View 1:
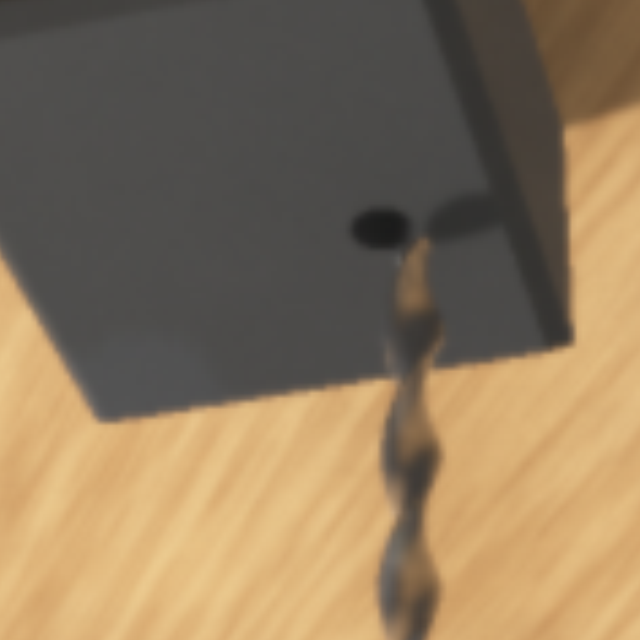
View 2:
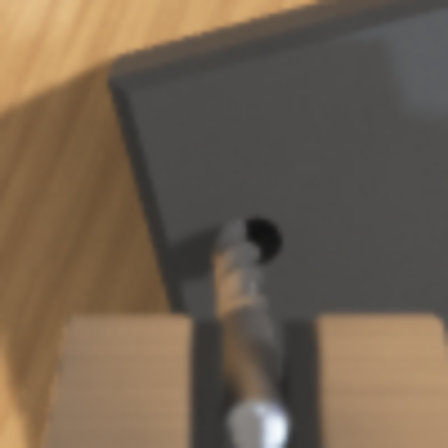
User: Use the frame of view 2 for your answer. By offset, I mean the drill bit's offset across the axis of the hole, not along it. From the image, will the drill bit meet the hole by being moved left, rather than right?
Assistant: No

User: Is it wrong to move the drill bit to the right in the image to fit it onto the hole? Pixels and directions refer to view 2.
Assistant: No
